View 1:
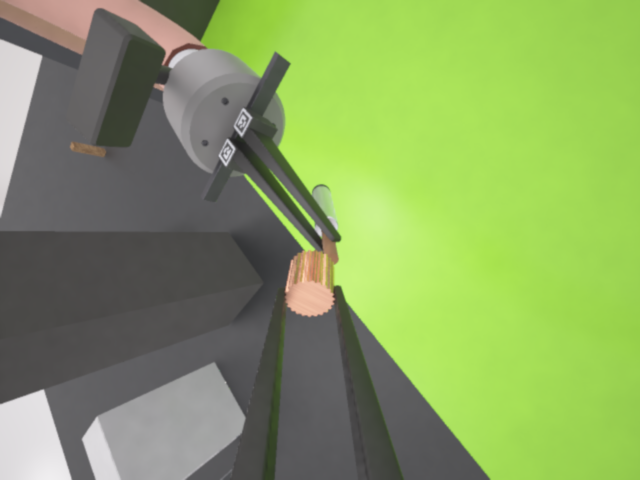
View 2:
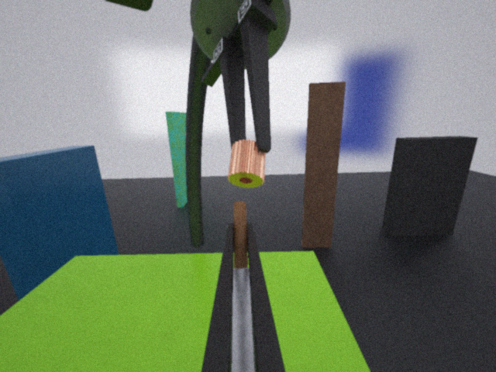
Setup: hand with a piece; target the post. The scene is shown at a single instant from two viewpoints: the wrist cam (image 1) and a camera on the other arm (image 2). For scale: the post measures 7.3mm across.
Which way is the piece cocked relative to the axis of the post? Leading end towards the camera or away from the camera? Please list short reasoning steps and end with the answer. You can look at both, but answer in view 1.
If it were straight, the piece would be seen about 35° from end-on
It's seen about 39° from end-on
Its back end leans 39 - 35 = 4° away from the camera, so its leading end points towards the camera
Final answer: towards
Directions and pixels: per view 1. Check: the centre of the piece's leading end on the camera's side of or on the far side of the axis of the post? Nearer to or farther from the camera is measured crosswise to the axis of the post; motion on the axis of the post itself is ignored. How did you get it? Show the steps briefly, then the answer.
View 1: leading end at [312, 267], post at [331, 259]
View 2: leading end at [245, 180], post at [239, 203]
Let g be the gap along the axis, d the offset away from view 1's camera, and s the offset to the right in view 1
s ≈ -9.9 mm
In view 1 it looks 2.2 mm out along the axis: 0.55 g + 0.83 d + 0.05 s = 2.2
In view 2 it looks 12.9 mm out along the axis: 0.93 g - 0.24 d - 0.29 s = 12.9
Solving: g = 9.9 mm, d = -3.3 mm
Final answer: camera's side
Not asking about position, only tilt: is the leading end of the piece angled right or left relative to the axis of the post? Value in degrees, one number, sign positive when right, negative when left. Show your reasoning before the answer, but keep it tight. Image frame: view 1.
Leading end at [312, 267]
20 mm back along its center line: [309, 297]
If it were straight, that would be at [313, 294]
The difference has a component of 4.7 px left
At about 2.41 px/mm, that's 4.7 / 2.41 = 2.0 mm
Its back end leans asin(2.0 / 20) = 6° that way, so its leading end points right
Final answer: 6
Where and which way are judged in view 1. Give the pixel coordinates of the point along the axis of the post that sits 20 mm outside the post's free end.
[335, 283]
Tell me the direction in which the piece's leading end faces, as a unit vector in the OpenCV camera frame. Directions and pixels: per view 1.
[0.04, -0.56, 0.83]
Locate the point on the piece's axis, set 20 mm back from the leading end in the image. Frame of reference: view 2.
[248, 150]
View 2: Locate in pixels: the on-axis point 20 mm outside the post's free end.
[239, 173]
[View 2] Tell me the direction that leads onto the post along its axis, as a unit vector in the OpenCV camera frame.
[0.03, 0.90, -0.44]
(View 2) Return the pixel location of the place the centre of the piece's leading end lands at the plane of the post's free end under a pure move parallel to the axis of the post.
[246, 196]
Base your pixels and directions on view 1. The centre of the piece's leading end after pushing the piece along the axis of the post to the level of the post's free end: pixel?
[311, 255]
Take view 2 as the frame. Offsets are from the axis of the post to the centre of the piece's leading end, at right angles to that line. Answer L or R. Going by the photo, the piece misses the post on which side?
R
